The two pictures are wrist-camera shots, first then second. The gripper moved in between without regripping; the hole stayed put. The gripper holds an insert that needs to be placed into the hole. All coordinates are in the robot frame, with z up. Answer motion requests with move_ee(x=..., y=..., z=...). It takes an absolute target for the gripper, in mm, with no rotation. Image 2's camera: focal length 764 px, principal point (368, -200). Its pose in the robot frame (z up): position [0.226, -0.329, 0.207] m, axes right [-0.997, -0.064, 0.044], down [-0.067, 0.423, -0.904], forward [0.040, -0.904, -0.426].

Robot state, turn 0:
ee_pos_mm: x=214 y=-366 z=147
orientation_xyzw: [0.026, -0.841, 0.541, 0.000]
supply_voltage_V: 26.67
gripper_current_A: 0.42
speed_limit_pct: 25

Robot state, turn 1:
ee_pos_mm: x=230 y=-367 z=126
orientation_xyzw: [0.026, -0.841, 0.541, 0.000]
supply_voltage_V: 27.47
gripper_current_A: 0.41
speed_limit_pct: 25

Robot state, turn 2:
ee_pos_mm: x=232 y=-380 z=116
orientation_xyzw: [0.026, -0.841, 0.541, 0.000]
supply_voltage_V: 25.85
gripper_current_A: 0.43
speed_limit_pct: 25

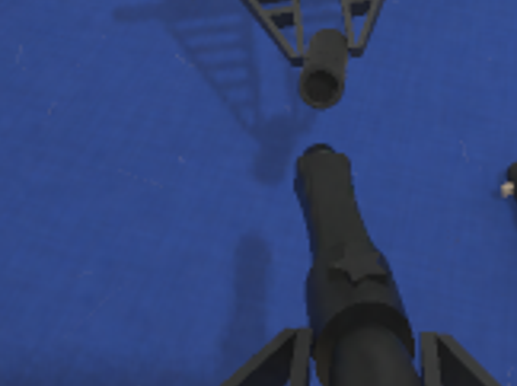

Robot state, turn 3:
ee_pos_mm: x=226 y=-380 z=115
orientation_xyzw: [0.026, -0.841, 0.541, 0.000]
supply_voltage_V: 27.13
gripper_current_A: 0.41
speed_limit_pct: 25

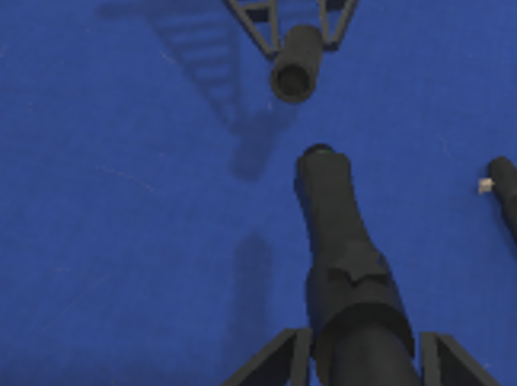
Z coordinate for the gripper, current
115
